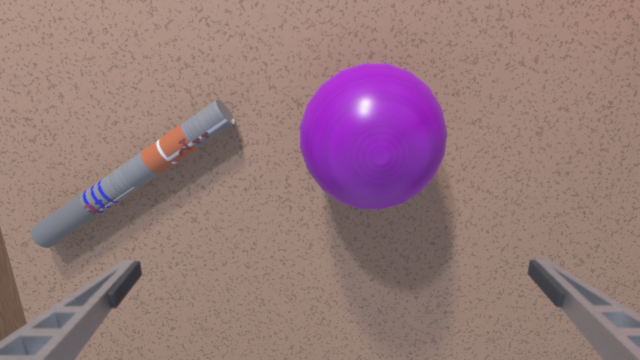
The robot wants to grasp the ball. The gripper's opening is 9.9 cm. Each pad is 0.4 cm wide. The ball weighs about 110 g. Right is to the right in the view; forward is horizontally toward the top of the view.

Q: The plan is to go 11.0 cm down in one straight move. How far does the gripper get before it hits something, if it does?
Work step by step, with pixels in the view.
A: Path of the gripper's tip: (333, 266) to (328, 154)
Height above the table: 14.3 cm to 3.3 cm
After 8.9 cm, a finger hits the ball at (438, 161).
Answer: About 8.9 cm
